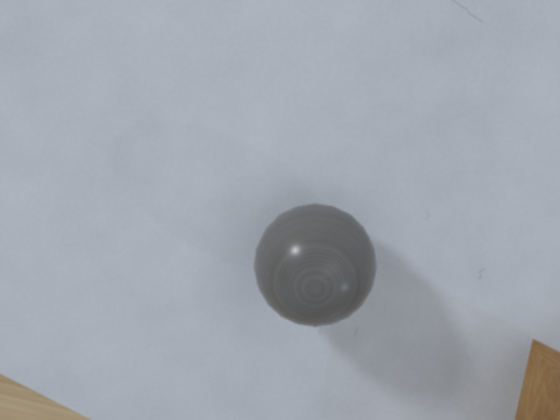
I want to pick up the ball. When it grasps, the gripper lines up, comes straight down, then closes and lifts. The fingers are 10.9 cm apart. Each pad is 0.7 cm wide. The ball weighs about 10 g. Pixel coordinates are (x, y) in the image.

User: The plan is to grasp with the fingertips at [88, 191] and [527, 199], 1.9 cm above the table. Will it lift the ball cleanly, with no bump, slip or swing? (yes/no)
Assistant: no
